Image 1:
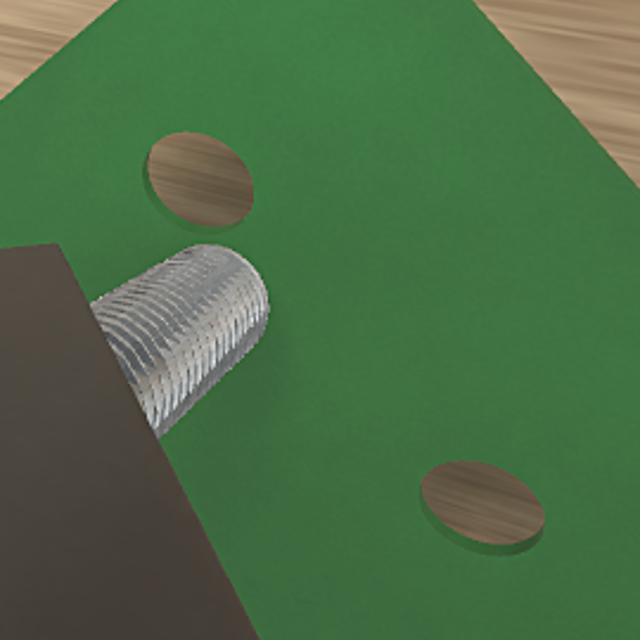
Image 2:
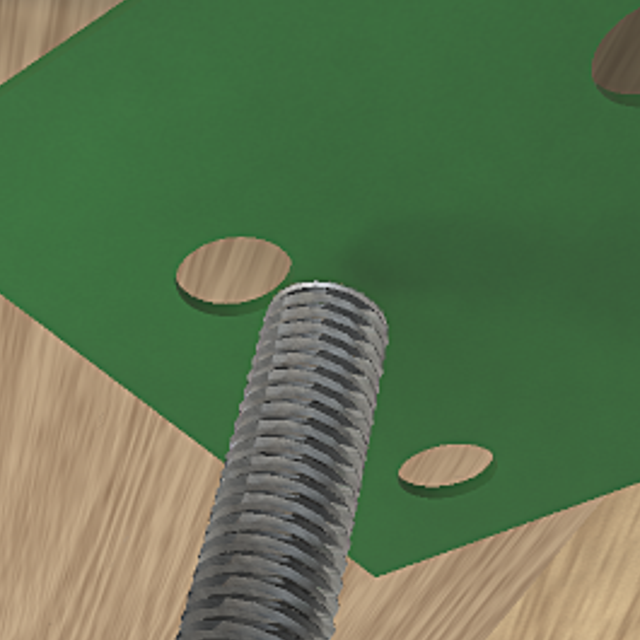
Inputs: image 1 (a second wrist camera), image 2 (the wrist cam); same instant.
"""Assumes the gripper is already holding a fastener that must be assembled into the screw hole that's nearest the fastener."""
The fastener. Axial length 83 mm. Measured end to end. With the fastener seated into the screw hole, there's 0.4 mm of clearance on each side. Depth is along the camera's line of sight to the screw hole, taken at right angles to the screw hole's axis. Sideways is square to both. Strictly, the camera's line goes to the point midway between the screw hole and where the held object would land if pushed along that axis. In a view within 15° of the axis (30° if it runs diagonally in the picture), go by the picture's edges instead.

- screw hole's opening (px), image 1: [196, 184]
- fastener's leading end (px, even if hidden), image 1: [214, 299]
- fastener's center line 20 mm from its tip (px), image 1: [163, 338]
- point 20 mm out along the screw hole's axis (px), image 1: [147, 256]
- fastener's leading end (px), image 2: [328, 319]
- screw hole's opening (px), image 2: [234, 278]
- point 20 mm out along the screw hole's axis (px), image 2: [252, 392]
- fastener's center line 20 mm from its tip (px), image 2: [299, 440]
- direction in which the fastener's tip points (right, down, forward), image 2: [0.33, -0.66, 0.67]
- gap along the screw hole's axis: 13 mm
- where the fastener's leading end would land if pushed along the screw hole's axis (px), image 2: [311, 247]
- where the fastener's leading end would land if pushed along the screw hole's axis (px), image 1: [241, 250]

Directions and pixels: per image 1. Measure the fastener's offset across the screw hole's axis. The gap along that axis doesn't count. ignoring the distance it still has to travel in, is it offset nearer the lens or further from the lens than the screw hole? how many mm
further from the lens, 6 mm

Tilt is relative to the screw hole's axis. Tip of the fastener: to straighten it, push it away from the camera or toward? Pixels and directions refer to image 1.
Toward

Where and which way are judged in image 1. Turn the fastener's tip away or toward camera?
toward

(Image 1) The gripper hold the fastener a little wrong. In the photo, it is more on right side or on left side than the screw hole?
Right side

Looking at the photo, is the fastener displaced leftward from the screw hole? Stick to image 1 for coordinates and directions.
No

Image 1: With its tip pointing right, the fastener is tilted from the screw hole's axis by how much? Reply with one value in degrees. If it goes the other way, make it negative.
9

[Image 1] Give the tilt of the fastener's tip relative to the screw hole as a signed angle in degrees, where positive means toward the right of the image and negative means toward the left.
+9°
